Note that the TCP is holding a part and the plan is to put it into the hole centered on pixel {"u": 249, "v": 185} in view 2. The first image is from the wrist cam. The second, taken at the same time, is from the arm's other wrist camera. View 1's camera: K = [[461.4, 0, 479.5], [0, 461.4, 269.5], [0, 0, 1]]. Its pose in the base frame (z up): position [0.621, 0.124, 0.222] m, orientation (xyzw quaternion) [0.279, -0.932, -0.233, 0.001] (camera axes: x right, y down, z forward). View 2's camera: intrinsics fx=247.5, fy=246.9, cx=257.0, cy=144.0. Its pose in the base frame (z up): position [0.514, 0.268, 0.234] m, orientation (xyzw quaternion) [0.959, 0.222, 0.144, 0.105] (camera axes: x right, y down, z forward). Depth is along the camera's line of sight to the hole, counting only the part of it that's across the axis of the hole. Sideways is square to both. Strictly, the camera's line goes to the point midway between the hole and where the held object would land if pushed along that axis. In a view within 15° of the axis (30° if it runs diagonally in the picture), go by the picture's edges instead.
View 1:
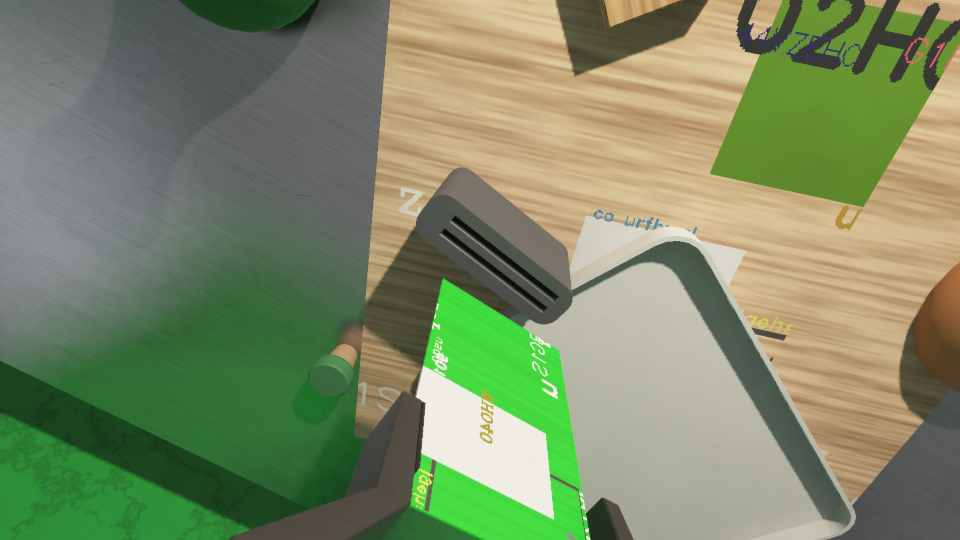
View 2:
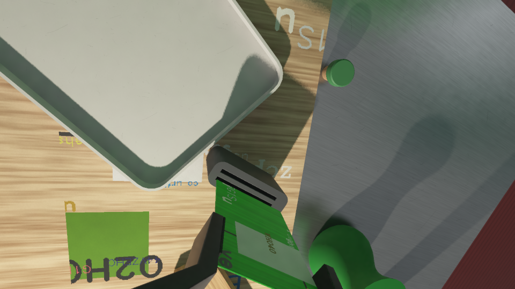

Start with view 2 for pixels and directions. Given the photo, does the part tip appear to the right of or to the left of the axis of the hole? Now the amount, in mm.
3.9 mm left
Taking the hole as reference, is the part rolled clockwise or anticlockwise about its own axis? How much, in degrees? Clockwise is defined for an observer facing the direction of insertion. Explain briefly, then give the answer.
Across its tip, its midline runs from (218, 180) to (278, 211)
Matched to the hole, that would run from (219, 179) to (277, 212)
So it's rolled about 2° anticlockwise
So: 2° anticlockwise
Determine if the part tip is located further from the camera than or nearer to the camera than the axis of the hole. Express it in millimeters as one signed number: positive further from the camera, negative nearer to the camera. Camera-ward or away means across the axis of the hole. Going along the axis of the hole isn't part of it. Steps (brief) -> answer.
View 2: tip at (249, 196), hole at (249, 185)
View 1: tip at (502, 316), hole at (495, 272)
Let g be the gap along the axis, d the offset away from view 2's camera, and s the offset to the right in view 2
s ≈ -3.9 mm
In view 2 it looks 6.9 mm out along the axis: 0.46 g + 0.89 d + 0.02 s = 6.9
In view 1 it looks 15.5 mm out along the axis: 0.45 g - 0.79 d + 0.42 s = 15.5
Solving: g = 27.2 mm, d = -6.2 mm
So: -6.2
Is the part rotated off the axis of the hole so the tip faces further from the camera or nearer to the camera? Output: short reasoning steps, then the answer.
Tip at (249, 196)
50 mm back along its center line: (259, 236)
If it were straight, that would be at (267, 239)
The difference has a component of 6.1 px nearer to the camera
At about 1.53 px/mm, that's 6.1 / 1.53 = 4.0 mm
Its rear end leans asin(4.0 / 50) = 5° that way, so its tip points further from the camera
So: further
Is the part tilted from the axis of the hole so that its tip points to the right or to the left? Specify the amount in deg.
4° right
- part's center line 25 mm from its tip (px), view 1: (502, 360)
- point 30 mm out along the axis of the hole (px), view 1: (486, 307)
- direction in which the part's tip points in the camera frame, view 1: [0.04, -0.49, 0.87]
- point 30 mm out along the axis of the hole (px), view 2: (258, 202)
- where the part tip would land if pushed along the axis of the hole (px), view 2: (242, 181)
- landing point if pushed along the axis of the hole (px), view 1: (508, 283)
